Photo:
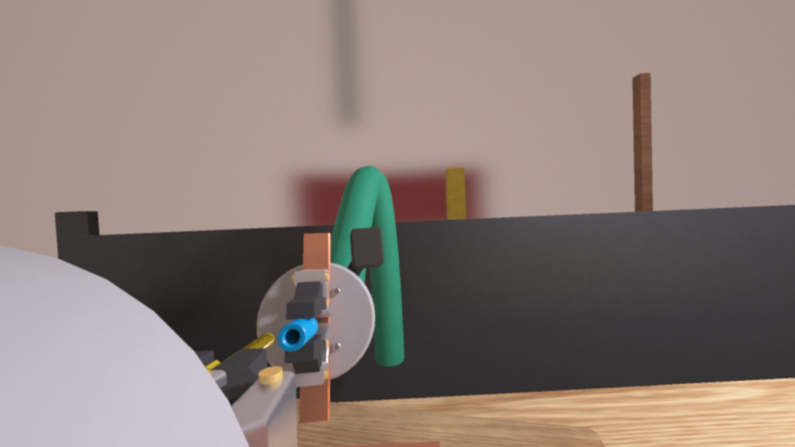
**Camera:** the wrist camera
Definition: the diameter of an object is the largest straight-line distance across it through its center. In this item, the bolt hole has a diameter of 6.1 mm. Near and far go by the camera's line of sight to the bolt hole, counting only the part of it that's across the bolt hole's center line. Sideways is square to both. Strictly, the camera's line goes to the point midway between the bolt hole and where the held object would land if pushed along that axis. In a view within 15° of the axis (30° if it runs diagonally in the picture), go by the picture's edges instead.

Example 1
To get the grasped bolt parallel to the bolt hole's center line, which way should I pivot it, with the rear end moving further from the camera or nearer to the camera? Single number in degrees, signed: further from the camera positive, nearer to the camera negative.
-11

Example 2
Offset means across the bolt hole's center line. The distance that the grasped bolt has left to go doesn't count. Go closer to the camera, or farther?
Closer.

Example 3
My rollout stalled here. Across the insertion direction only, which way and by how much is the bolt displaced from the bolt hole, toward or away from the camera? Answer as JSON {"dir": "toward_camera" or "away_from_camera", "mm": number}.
{"dir": "away_from_camera", "mm": 5.0}

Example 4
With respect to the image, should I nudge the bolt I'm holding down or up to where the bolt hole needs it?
down

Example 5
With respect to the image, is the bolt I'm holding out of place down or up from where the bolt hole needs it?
up
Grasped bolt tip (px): (267,339)
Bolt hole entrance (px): (291,337)
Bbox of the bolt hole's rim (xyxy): [284, 329, 299, 345]
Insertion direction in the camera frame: [-0.12, 0.23, 0.97]
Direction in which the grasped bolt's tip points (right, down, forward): [0.01, 0.08, 1.00]
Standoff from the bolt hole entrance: 9.5 mm
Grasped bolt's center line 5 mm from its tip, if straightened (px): (263,341)
